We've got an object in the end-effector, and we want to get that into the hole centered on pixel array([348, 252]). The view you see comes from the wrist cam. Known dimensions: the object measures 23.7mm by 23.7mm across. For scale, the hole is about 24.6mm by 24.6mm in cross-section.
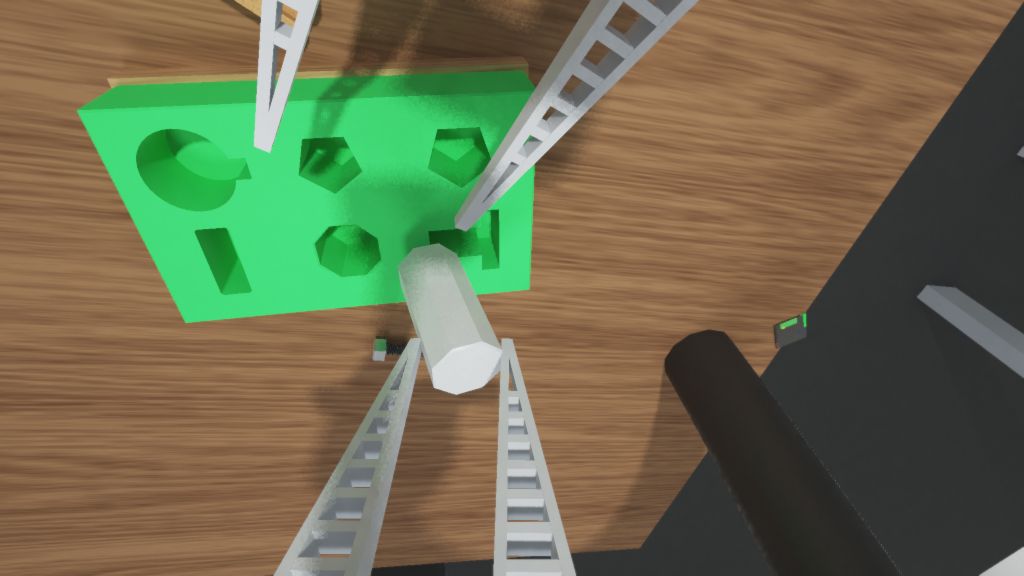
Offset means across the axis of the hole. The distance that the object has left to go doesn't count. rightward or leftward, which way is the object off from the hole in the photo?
rightward
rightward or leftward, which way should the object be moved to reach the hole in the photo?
leftward
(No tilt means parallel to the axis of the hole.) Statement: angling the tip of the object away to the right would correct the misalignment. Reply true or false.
true
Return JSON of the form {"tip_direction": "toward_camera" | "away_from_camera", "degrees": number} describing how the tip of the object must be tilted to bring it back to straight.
{"tip_direction": "away_from_camera", "degrees": 4}
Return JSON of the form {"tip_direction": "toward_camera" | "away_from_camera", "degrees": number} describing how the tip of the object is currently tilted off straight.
{"tip_direction": "toward_camera", "degrees": 4}
